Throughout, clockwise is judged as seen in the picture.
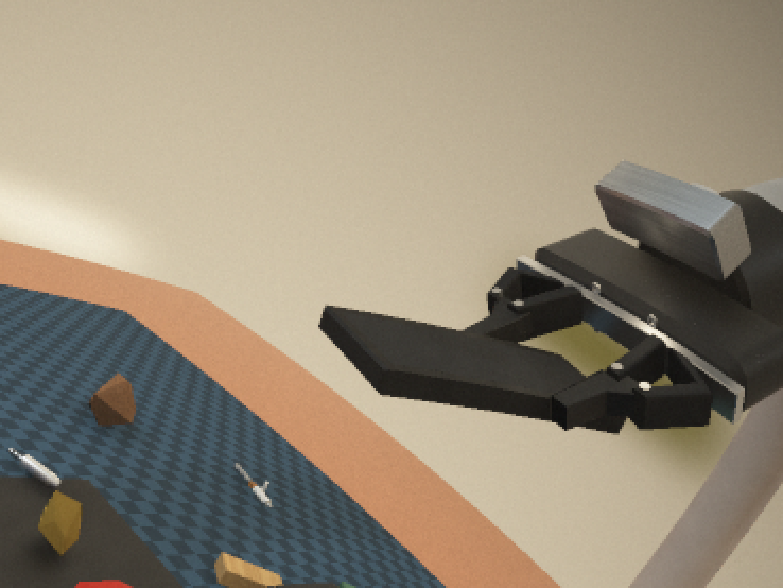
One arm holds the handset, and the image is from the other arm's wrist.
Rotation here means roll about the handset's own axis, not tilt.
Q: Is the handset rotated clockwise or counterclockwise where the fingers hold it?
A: clockwise
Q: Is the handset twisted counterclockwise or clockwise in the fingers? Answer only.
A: clockwise
